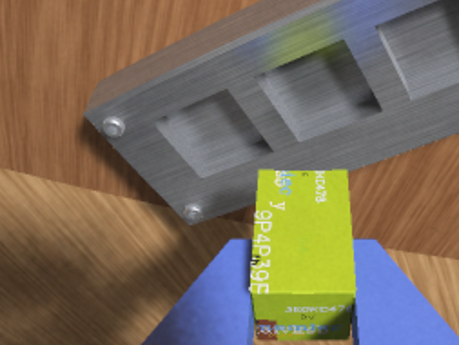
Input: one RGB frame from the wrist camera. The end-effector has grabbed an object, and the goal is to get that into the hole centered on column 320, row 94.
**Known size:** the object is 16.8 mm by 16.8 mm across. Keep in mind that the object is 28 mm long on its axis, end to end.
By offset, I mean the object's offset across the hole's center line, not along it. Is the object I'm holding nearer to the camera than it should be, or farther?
It's farther than it should be.
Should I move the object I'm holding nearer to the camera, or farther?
I should move it nearer.
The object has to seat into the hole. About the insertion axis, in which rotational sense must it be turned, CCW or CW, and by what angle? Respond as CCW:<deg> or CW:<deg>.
CCW:27
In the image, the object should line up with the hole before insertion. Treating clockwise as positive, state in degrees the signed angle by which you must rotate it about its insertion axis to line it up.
-27°
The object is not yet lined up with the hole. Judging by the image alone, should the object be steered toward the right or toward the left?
Toward the right
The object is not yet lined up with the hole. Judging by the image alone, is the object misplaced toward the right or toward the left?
Toward the left
